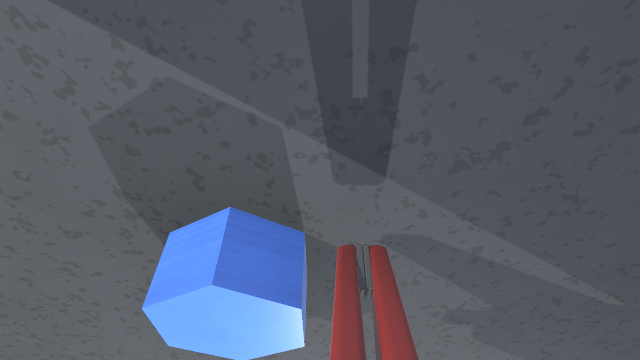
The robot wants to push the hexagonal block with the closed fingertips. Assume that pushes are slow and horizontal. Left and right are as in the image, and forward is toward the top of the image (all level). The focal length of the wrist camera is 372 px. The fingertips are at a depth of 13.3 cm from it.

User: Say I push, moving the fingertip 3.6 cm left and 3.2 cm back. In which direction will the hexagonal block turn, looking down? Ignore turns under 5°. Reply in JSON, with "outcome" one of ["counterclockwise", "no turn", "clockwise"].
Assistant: {"outcome": "clockwise"}
